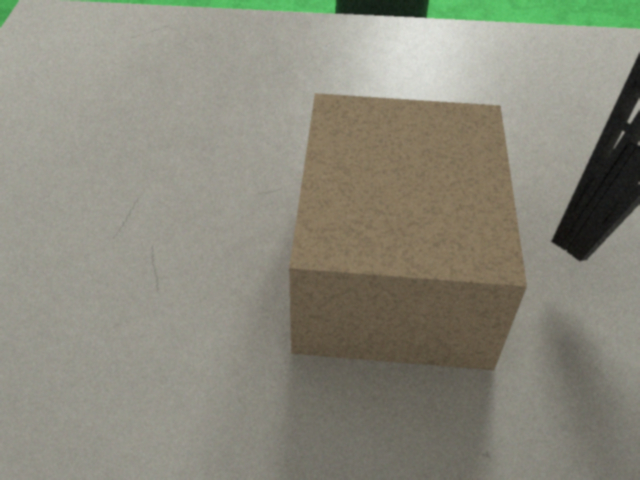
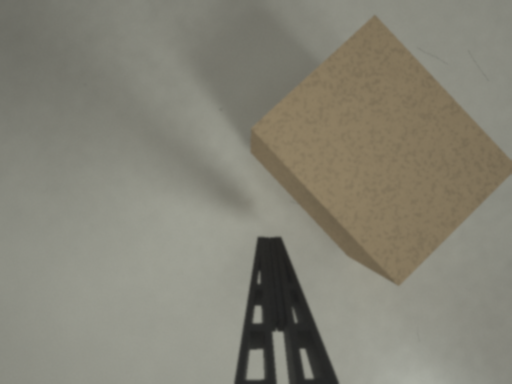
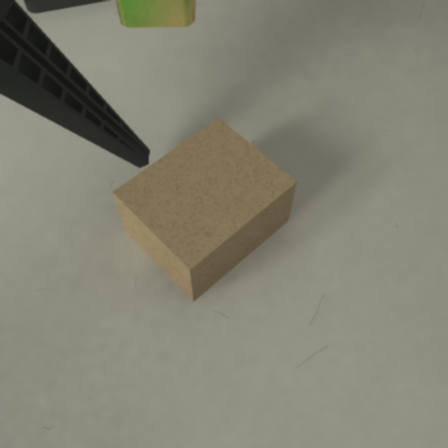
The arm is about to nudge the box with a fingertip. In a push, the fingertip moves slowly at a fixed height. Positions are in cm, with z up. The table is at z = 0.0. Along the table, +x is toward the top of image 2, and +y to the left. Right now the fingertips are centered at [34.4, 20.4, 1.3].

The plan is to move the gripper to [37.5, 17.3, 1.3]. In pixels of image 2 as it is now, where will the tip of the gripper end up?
[330, 180]

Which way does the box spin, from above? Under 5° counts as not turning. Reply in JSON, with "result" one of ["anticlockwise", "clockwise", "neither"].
{"result": "neither"}

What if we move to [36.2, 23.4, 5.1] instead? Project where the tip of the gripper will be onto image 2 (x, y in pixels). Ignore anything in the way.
[184, 209]

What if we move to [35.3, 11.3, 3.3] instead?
[492, 230]
